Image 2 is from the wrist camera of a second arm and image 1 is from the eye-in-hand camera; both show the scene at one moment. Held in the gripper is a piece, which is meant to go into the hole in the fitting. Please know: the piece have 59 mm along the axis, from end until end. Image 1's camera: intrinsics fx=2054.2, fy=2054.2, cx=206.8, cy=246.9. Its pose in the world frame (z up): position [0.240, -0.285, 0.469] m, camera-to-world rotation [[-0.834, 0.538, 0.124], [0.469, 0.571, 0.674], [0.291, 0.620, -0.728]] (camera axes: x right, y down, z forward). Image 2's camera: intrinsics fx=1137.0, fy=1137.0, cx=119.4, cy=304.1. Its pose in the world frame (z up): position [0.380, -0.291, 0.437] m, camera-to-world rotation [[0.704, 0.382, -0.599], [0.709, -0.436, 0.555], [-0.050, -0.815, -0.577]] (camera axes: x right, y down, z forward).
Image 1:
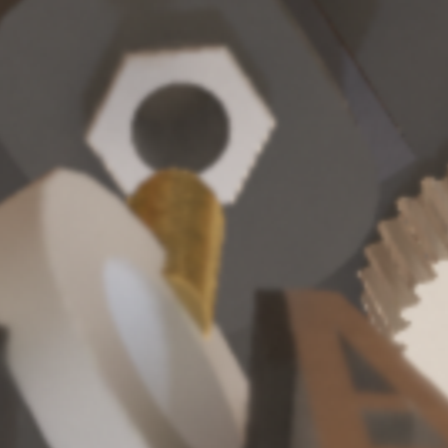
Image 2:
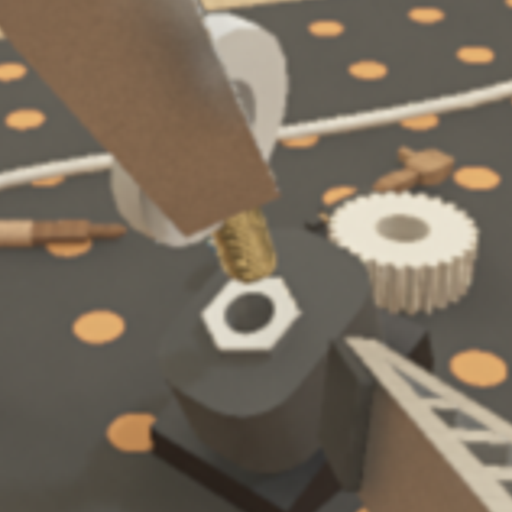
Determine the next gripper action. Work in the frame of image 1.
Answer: Swing the piece's tail end 8° right and 2° farther from the camera, pivoting on its tip. Shift the piece 2.6 mm right and 3.1 mm closer to the camera. Then guide it straight in.
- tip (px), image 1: (174, 214)
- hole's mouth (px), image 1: (180, 130)
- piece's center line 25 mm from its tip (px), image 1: (157, 310)
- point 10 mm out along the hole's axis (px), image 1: (188, 160)
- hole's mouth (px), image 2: (249, 312)
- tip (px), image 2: (250, 263)
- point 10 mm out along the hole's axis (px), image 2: (237, 282)
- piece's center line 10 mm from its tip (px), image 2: (240, 234)
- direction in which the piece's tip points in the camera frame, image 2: [0.29, 0.48, 0.83]
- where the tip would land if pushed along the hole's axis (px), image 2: (269, 312)
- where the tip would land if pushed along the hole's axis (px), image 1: (163, 163)
